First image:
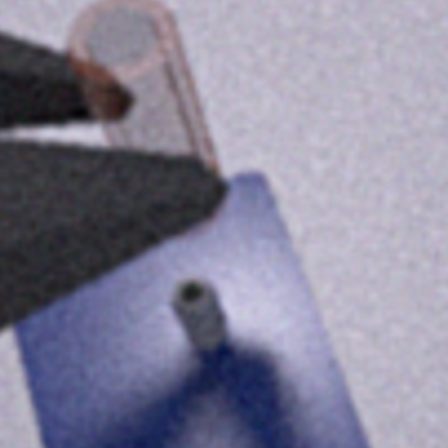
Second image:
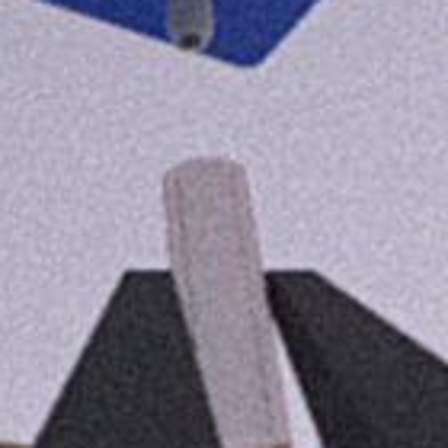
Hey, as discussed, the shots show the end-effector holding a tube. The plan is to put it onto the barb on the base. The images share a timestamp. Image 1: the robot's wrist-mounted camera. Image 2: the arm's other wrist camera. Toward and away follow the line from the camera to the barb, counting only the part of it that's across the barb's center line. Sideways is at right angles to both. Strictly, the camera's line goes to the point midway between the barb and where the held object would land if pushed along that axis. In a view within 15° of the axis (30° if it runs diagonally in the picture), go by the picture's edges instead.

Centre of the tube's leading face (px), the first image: (184, 201)
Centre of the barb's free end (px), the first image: (190, 291)
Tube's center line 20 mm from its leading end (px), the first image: (154, 124)
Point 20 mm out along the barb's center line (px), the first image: (168, 242)
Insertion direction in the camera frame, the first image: [0.11, 0.46, 0.88]
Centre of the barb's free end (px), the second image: (190, 40)
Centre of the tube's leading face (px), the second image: (203, 178)
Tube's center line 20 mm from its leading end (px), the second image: (221, 306)
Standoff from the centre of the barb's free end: 23 mm
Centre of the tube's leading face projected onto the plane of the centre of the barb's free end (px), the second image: (197, 61)
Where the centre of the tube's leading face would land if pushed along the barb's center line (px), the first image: (208, 263)

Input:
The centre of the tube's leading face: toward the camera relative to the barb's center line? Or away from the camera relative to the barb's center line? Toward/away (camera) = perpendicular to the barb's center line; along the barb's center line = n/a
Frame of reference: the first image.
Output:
Away

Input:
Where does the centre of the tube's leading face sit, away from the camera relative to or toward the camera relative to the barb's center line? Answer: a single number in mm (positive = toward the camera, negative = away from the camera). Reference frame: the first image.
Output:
-3

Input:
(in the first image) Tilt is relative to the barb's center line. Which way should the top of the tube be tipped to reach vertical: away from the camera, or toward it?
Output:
toward

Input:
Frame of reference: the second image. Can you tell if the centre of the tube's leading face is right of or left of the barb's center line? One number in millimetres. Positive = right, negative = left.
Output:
1

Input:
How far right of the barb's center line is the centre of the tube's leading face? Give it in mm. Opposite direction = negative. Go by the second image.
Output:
1
